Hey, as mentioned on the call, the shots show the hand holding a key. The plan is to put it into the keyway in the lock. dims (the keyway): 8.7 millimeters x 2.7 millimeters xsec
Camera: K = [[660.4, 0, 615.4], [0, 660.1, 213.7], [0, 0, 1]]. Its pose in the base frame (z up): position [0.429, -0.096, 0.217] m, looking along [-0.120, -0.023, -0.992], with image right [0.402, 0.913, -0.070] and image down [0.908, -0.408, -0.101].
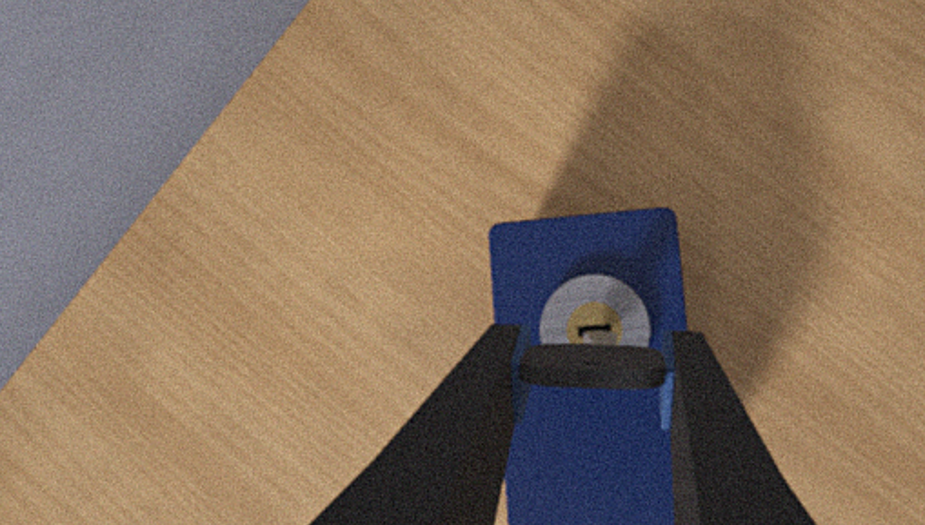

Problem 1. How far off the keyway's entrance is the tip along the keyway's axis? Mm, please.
Hard to tell when looking along the axis: about 0 to 5 mm. A side view would settle it.
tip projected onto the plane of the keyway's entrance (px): (601, 335)
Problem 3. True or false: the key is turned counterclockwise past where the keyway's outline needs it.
False
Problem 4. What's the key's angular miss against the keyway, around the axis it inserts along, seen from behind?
7 degrees clockwise
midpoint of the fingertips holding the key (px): (596, 354)
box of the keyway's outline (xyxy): [577, 323, 611, 337]
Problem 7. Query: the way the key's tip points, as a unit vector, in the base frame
[-0.08, -0.02, -1.00]
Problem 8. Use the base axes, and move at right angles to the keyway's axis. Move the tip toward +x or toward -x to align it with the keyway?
-x
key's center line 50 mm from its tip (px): (590, 378)
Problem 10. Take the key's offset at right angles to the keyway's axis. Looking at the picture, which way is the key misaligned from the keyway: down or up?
Down
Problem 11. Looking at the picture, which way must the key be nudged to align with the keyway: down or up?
Up
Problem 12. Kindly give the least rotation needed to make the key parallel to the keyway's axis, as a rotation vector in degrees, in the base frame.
[1, -5, 0]
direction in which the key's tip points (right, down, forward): [0.01, 0.03, 1.00]
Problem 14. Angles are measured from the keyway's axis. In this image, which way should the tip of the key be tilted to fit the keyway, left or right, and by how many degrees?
Right, 3 degrees
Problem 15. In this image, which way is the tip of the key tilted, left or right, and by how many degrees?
Left, 3 degrees
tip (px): (601, 335)
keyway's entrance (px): (594, 330)
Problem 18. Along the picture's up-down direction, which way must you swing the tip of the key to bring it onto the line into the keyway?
Downward
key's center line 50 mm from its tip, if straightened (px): (574, 359)
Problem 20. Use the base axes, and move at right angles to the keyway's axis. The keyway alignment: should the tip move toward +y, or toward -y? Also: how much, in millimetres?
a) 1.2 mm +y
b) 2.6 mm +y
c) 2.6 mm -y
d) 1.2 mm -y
d
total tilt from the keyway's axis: 5 degrees
